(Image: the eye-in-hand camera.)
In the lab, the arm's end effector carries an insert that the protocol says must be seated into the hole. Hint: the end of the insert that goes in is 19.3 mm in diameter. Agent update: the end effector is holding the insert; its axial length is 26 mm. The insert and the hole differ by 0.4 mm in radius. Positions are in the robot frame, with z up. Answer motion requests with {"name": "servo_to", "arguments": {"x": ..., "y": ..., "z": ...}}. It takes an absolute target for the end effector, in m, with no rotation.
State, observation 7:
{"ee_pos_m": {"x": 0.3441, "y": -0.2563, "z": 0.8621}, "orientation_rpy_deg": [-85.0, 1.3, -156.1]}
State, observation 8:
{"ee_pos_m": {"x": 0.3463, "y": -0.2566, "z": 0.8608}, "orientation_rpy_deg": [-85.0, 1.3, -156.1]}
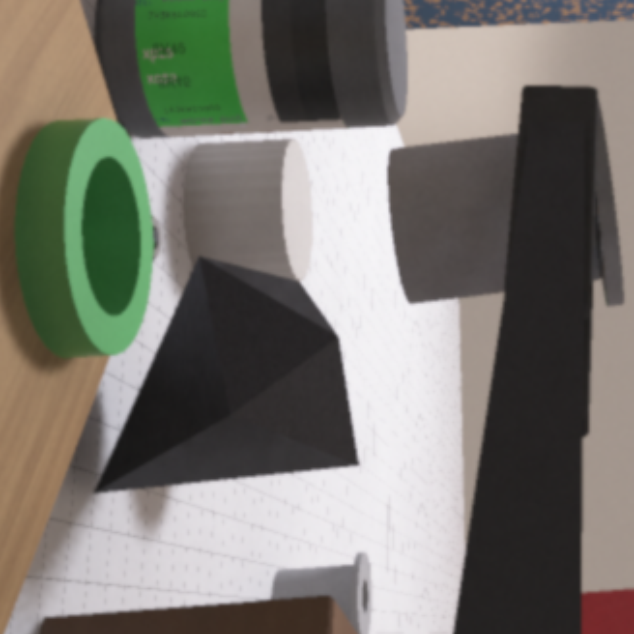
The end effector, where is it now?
{"x": 0.3463, "y": -0.2566, "z": 0.8608}
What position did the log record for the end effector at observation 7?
{"x": 0.3441, "y": -0.2563, "z": 0.8621}
